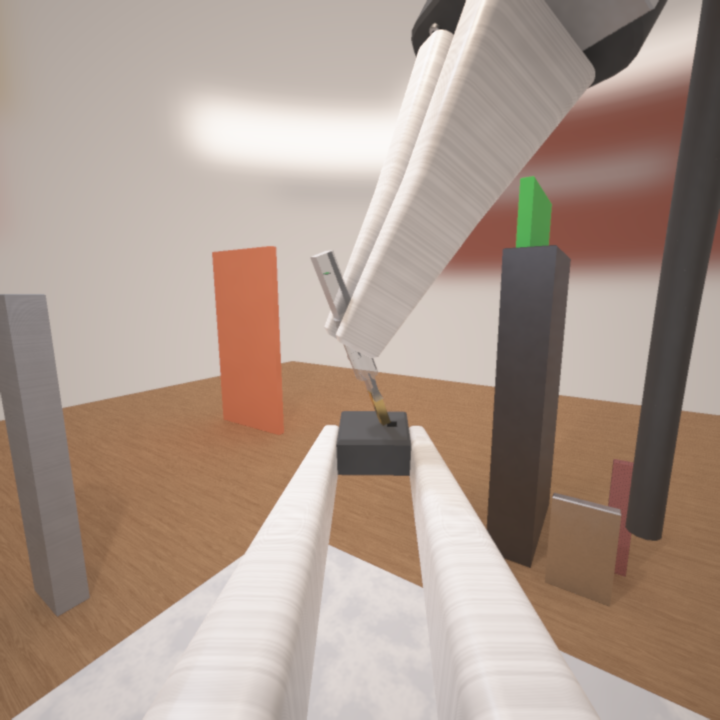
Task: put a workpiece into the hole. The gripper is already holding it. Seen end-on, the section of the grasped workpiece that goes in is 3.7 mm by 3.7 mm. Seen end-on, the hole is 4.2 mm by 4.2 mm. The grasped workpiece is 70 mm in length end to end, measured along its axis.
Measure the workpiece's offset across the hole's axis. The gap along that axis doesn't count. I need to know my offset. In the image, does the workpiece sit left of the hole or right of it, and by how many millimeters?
Left of it, 2.8 mm

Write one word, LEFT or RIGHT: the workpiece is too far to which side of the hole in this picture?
LEFT

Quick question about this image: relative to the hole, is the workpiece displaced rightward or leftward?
It's displaced leftward.

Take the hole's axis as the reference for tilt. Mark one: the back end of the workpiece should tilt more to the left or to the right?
right

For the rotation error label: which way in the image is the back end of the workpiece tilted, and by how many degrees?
Left, 19°
